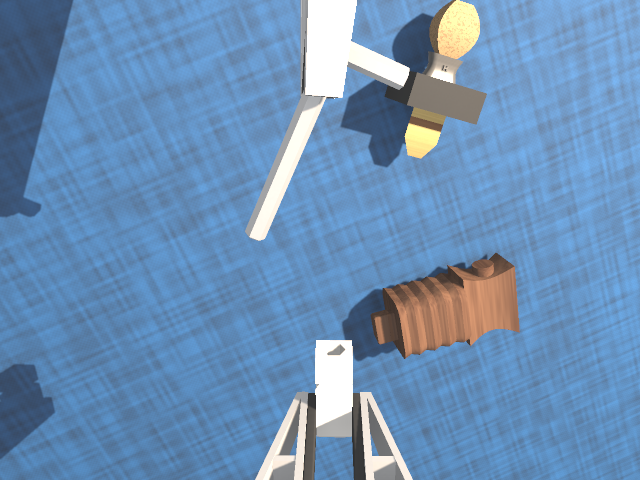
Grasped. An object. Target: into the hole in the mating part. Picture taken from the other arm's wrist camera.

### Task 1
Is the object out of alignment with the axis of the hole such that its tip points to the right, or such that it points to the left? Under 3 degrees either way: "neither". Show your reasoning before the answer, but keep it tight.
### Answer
Tip at (254, 236)
30 mm back along its center line: (305, 117)
If it were straight, that would be at (247, 105)
The difference has a component of 57.8 px to the right
At about 4.73 px/mm, that's 57.8 / 4.73 = 12.2 mm
Its rear end leans asin(12.2 / 30) = 24° that way, so its tip points to the left
So: Left

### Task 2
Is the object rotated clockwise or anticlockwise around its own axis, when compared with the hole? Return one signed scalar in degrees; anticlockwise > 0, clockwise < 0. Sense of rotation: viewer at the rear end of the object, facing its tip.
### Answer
+3

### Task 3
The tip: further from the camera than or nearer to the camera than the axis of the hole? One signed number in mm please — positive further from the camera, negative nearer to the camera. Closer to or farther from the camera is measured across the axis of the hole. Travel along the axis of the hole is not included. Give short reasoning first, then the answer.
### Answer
Tip at (254, 236), hole at (334, 349)
Gap along the axis ≈ 25.5 mm
Pushed straight in, it lands at (259, 331)
Its miss has a component of 20.7 px further from the camera
Scale that way ≈ 2.26 px/mm
Offset = 20.7 / 2.26 = 9.2 mm
So: +9.2

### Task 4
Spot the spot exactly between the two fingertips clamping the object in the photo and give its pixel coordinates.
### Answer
(320, 96)

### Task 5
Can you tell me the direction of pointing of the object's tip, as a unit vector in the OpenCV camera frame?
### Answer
[-0.40, 0.84, 0.36]
